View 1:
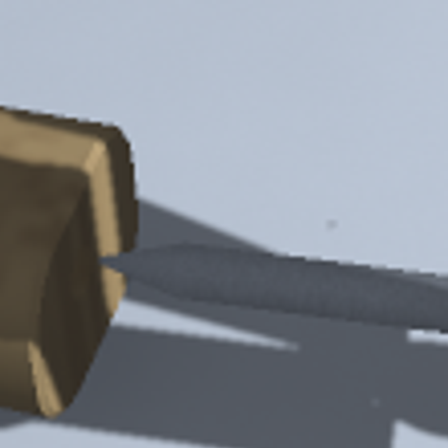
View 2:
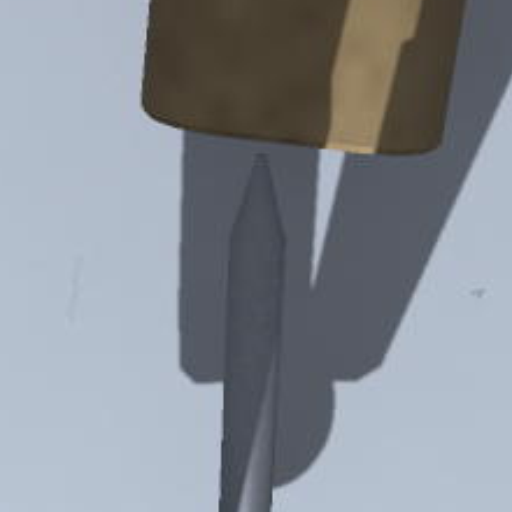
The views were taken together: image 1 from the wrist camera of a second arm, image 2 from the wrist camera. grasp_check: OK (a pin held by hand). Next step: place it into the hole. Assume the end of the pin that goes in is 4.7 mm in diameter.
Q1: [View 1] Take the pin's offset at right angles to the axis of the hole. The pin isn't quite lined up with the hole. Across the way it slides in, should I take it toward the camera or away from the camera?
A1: away
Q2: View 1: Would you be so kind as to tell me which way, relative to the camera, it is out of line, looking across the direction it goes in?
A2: Toward the camera
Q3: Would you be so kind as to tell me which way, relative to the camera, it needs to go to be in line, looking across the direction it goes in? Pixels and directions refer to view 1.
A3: Away from the camera
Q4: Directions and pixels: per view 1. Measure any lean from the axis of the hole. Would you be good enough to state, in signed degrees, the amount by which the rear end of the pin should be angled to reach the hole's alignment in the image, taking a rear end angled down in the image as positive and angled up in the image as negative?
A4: +3°
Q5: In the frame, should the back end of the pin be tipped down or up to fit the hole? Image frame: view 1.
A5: down
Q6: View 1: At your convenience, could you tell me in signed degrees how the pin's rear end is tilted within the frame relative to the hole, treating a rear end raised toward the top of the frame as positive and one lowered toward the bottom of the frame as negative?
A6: +3°
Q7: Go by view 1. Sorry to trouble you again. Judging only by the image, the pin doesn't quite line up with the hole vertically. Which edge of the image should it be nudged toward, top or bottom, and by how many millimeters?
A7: Bottom, 1.2 mm
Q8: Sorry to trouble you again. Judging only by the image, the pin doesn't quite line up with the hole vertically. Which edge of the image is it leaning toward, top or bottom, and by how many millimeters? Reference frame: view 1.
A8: Top, 1.2 mm
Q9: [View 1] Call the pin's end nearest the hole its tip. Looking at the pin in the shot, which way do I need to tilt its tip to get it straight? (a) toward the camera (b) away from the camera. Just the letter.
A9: b
